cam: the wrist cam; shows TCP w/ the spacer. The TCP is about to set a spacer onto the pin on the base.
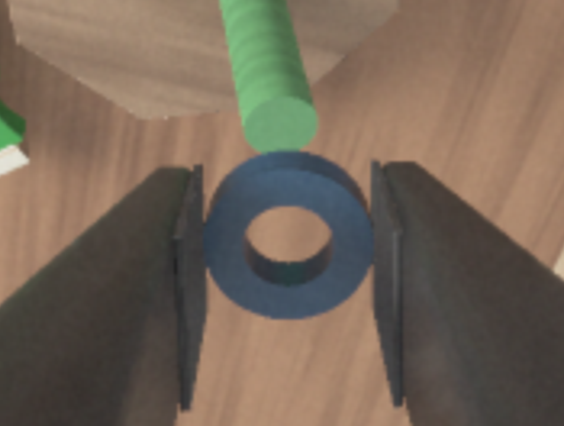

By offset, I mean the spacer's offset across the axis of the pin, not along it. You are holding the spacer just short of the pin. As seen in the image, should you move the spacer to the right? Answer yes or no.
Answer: Yes

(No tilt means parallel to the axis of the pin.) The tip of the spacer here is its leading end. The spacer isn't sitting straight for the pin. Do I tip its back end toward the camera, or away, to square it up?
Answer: Away

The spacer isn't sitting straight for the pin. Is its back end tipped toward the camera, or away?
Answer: Toward

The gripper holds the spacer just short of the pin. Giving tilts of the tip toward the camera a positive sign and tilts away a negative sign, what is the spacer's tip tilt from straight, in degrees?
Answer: -18°

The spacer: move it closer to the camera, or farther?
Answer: Closer

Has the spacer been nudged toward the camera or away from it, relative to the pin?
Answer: Away from it

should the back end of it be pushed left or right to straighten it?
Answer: right

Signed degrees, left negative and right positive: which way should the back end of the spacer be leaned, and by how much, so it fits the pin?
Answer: +6°

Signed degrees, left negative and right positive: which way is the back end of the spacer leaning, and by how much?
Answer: -6°
